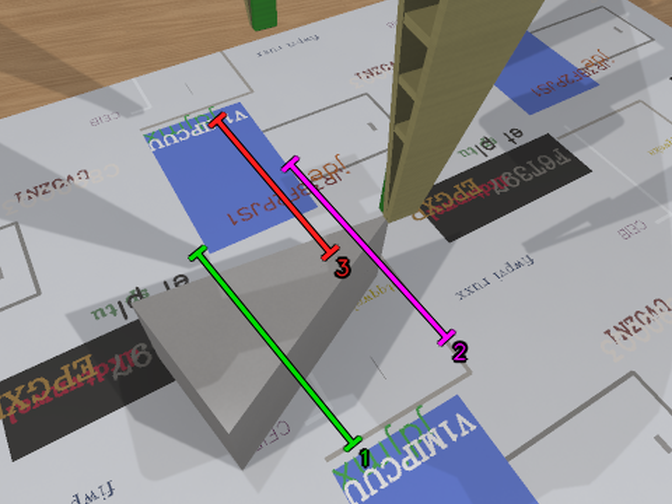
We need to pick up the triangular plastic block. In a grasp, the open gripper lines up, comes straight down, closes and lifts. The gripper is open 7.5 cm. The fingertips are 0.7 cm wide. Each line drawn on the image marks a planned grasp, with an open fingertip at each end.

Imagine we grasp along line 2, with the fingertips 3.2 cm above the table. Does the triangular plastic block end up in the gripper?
Yes.
